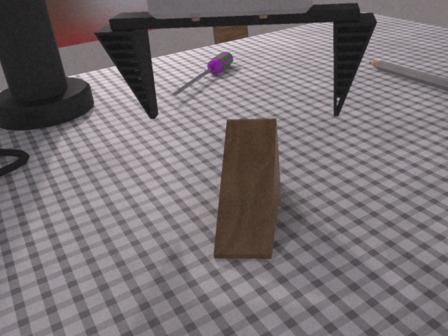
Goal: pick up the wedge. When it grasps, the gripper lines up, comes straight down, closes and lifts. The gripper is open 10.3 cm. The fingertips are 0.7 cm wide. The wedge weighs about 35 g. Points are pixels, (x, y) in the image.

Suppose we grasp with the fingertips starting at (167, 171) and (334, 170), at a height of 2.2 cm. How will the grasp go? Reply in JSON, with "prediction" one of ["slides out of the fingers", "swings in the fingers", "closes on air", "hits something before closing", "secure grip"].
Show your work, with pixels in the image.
Way in: clear.
The fingers overlap it by 1.9 cm from their tips.
Width at the pads: 3.0 cm
Once gripped, the pads press on it head-on.
Weight: about 35 g
Center of mass: (250, 185), 0.7 cm horizontally from the middle of where it's gripped
The pads can hold that.
Answer: {"prediction": "secure grip"}
